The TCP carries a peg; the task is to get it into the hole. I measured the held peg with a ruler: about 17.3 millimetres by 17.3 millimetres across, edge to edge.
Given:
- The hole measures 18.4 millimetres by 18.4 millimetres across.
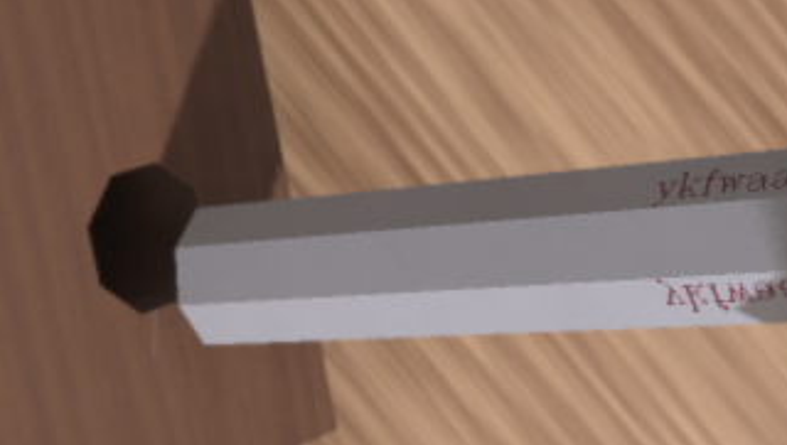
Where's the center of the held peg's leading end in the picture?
(217, 276)
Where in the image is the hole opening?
(148, 237)
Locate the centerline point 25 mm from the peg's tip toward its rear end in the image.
(388, 264)
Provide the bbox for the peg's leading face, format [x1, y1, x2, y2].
[176, 208, 256, 344]
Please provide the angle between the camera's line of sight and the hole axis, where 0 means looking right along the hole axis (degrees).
38
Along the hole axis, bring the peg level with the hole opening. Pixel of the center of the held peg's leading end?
(190, 275)
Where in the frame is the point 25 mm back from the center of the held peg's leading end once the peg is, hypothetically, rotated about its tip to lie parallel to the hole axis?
(357, 277)
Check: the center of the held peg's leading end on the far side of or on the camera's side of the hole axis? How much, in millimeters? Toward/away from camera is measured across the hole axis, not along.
6.9 mm to the far side
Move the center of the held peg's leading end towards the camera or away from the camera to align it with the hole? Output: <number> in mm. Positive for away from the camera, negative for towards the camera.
-6.9
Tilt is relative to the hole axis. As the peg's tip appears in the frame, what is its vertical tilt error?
Tip tilted down
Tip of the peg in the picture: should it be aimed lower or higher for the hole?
higher
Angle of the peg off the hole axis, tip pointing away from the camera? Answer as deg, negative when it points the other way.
-14
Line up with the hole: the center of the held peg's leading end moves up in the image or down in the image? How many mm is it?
5.0 mm up
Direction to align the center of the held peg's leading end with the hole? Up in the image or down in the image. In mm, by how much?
5.0 mm up
